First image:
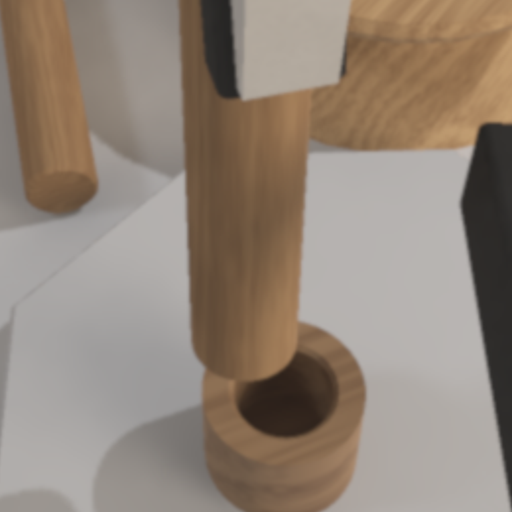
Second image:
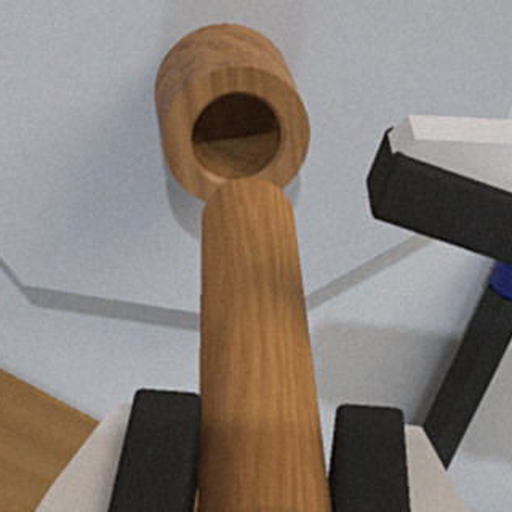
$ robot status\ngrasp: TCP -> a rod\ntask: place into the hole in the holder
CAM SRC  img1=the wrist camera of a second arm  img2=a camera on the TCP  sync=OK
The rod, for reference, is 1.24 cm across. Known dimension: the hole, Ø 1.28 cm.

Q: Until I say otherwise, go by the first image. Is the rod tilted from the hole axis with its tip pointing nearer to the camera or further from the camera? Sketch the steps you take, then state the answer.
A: If it were straight, the rod would be seen about 31° from end-on
It's seen about 38° from end-on
Its rear end leans 38 - 31 = 7° further from the camera, so its tip points nearer to the camera
Answer: Nearer
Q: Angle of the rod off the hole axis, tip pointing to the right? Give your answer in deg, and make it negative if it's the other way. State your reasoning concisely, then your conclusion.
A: Tip at (243, 341)
30 mm back along its center line: (245, 156)
If it were straight, that would be at (244, 182)
The difference has a component of 0.7 px to the right
At about 10.02 px/mm, that's 0.7 / 10.02 = 0.1 mm
Its rear end leans asin(0.1 / 30) = 0° that way
Answer: 0
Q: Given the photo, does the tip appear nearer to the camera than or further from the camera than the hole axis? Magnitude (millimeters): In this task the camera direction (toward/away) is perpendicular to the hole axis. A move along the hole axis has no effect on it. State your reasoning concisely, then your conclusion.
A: The first image: tip at (243, 341), hole at (283, 389)
The second image: tip at (247, 219), hole at (237, 139)
Let g be the gap along the axis, d the offset away from the first image's camera, and s the offset to the right in the first image
s ≈ -5.0 mm
In the first image it looks 5.2 mm out along the axis: 0.49 g + 0.87 d + 0.03 s = 5.2
In the second image it looks 10.2 mm out along the axis: 0.43 g - 0.51 d - 0.75 s = 10.2
Solving: g = 13.4 mm, d = -1.4 mm
Answer: 1.4 mm nearer
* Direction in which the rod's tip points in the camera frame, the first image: [0.02, 0.72, 0.69]
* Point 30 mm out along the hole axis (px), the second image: (268, 245)
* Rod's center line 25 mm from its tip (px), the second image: (253, 314)
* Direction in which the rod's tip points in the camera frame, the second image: [-0.03, -0.61, 0.79]
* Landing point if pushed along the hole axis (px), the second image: (235, 174)
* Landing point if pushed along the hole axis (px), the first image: (243, 397)
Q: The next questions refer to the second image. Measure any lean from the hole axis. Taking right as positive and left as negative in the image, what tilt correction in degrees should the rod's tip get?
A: -5°
